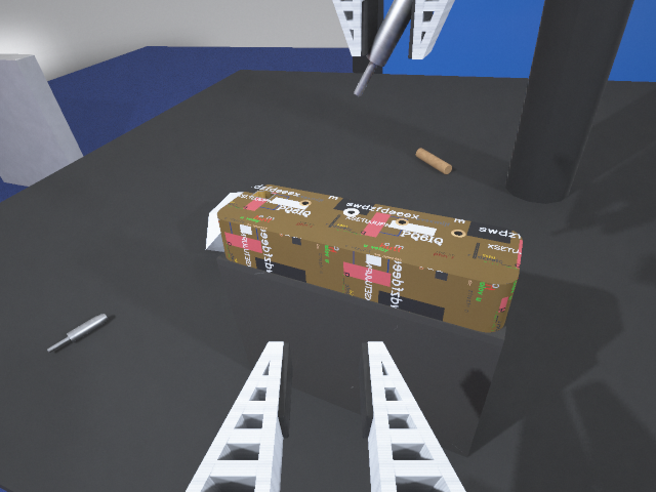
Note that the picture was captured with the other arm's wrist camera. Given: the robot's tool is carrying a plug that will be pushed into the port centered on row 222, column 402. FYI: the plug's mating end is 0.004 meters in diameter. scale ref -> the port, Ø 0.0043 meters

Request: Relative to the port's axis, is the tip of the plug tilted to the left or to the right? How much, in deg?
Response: 28 degrees left

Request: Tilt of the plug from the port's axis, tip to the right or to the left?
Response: left

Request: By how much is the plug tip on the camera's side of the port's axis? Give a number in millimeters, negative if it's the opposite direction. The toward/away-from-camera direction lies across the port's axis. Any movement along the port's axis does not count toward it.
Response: -8

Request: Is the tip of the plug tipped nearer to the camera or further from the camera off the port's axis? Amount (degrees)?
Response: 9 degrees further

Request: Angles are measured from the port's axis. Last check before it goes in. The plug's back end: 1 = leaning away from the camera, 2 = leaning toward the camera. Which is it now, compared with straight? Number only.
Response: 2
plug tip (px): (357, 94)
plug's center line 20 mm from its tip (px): (377, 55)
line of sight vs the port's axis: 59 degrees
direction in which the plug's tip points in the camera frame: [-0.41, 0.63, 0.66]
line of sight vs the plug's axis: 68 degrees
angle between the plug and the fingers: 28 degrees

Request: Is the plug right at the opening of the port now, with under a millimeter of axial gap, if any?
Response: no
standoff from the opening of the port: 65 mm
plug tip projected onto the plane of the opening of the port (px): (356, 213)
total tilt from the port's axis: 29 degrees
